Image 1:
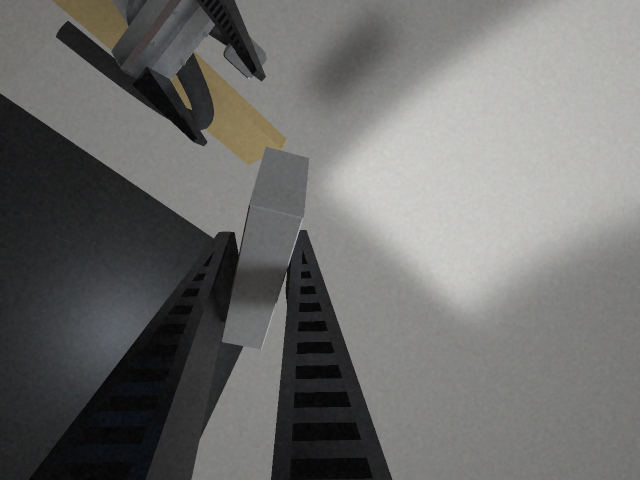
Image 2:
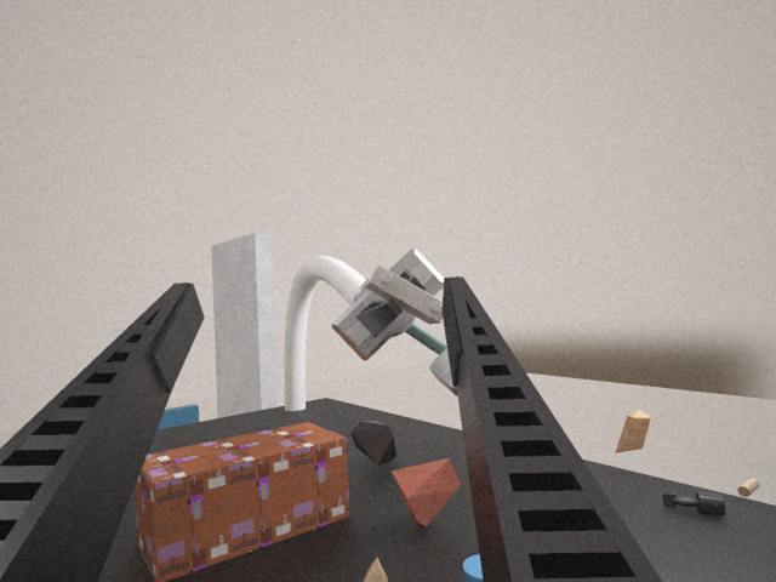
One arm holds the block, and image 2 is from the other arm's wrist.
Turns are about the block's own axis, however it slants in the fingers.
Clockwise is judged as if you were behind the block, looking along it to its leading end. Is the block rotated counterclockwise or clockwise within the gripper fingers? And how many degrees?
Clockwise, 17 deg
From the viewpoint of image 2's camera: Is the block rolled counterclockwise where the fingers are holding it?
Yes
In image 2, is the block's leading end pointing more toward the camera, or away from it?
Toward
